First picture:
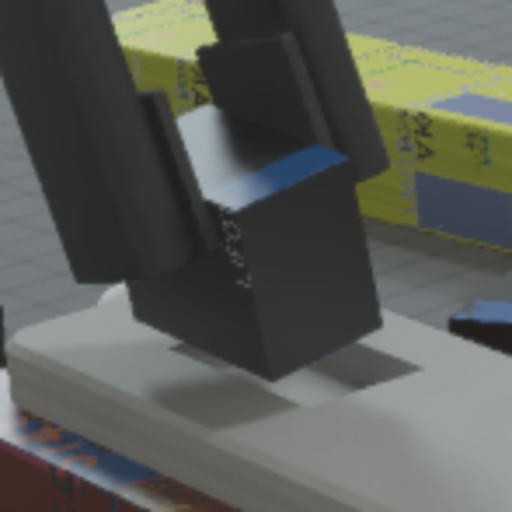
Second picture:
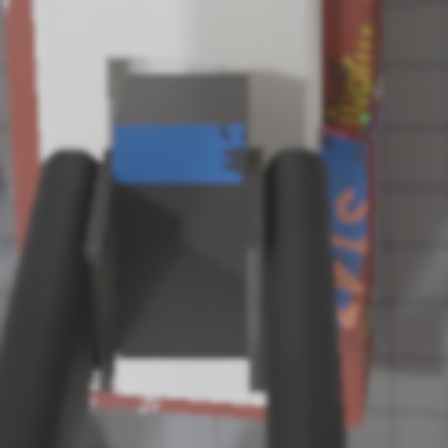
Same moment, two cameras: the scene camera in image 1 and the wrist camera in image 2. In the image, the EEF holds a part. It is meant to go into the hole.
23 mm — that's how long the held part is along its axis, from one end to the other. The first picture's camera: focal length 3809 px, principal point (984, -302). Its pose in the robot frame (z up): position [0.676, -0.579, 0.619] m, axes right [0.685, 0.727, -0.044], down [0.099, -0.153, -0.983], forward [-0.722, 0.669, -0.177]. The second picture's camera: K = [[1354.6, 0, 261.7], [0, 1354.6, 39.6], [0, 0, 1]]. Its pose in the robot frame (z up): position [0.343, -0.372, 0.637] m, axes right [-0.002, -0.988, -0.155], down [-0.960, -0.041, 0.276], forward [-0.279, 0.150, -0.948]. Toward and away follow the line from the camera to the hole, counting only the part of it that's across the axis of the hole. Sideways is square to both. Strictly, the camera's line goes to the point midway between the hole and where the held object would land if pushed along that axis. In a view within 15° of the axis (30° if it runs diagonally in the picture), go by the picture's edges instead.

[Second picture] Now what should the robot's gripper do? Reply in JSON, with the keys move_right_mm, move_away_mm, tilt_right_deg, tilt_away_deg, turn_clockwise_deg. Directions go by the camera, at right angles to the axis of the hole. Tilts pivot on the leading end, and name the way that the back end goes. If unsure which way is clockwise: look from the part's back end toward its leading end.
{"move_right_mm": -4.4, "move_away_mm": 2.6, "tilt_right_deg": -7, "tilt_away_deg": 6, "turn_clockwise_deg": 0}
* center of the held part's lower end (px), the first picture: (257, 323)
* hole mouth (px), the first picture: (294, 358)
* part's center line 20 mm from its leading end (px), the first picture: (226, 180)
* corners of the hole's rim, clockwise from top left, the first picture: (166, 348), (282, 312), (425, 368), (308, 407)
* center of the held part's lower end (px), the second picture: (191, 180)
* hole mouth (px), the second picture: (166, 164)
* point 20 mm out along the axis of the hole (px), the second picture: (133, 217)
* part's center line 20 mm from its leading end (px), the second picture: (183, 235)
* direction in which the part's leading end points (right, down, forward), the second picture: [0.00, -0.25, 0.97]
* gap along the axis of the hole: 6.1 mm
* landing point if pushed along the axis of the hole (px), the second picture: (199, 165)
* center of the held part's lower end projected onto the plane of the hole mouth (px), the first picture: (261, 369)
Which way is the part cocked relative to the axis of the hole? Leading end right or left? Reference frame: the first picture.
right
